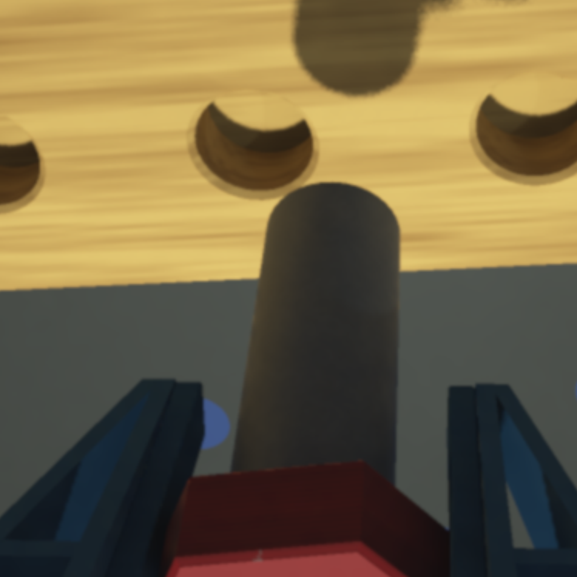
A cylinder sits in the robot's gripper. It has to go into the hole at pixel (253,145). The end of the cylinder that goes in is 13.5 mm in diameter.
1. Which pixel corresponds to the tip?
(333, 234)
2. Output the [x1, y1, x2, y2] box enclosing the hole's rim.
[193, 94, 312, 194]
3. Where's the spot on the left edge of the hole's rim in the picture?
(194, 132)
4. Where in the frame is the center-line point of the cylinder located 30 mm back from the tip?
(313, 468)
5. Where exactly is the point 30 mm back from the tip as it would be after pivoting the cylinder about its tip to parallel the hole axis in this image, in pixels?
(298, 454)
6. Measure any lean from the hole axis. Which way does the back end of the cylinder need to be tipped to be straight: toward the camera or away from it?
The back end needs to be tipped toward the camera.
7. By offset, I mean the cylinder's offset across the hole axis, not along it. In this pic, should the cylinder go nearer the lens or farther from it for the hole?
Farther
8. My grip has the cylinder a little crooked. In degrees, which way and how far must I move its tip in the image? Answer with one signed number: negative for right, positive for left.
-2.8°
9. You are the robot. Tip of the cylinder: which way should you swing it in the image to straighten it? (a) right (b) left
a
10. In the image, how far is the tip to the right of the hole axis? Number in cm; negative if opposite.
+1.0
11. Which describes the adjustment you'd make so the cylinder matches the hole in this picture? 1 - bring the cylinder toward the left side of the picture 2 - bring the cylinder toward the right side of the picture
1
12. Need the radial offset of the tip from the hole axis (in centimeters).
1.3 cm
